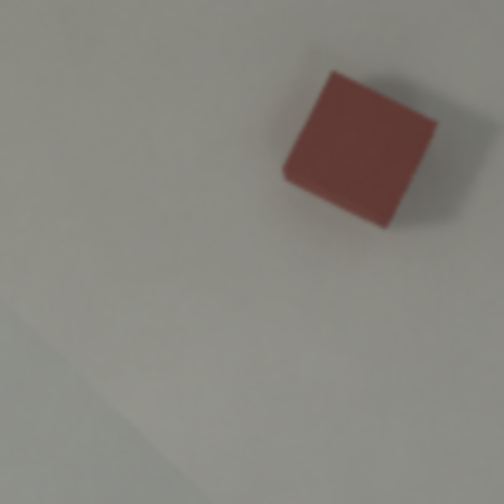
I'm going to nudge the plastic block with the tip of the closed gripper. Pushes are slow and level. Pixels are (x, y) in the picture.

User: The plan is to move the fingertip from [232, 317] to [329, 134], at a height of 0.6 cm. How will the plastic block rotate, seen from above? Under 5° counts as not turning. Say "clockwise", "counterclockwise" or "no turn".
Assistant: clockwise
